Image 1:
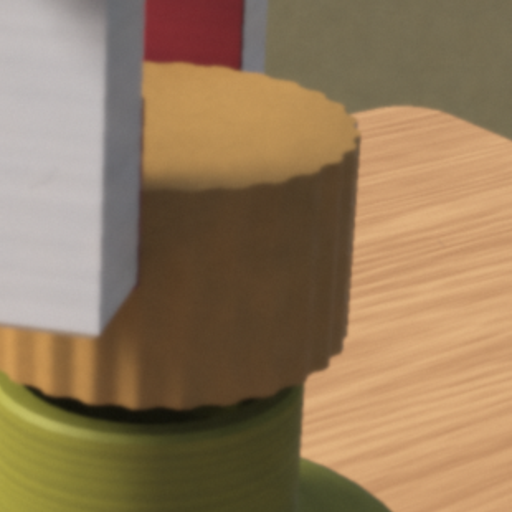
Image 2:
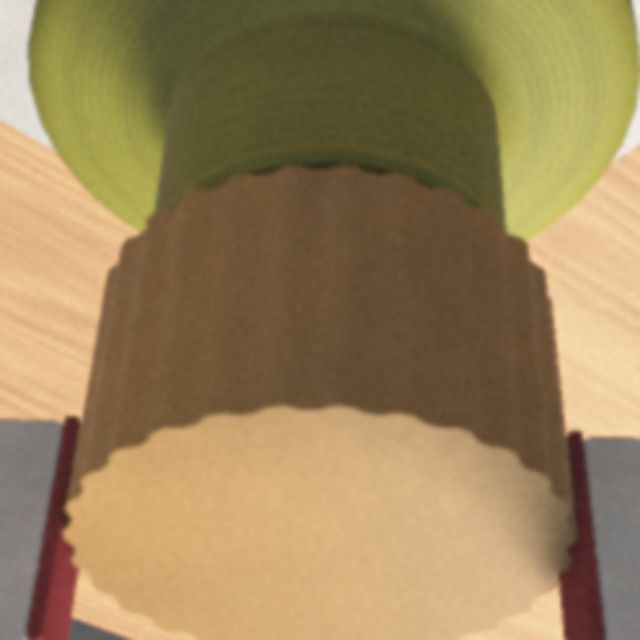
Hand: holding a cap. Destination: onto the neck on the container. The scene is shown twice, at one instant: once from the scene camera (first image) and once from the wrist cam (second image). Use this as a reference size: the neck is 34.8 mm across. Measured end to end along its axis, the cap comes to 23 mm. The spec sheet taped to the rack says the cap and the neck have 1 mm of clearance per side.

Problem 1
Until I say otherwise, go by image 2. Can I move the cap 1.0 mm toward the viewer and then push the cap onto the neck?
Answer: No. That move goes the wrong way. Move the cap 1.0 mm away from the viewer. Then guide it straight on.
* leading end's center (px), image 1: [158, 323]
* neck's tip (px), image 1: [147, 365]
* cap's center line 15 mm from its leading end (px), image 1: [162, 195]
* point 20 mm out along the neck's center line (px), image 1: [153, 196]
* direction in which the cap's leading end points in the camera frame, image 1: [-0.08, 0.94, 0.34]
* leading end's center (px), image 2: [328, 318]
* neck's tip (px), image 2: [328, 281]
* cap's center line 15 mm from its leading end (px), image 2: [323, 459]
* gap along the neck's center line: 5.3 mm
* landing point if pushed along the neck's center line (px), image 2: [329, 274]
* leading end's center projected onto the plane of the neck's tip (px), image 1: [156, 366]
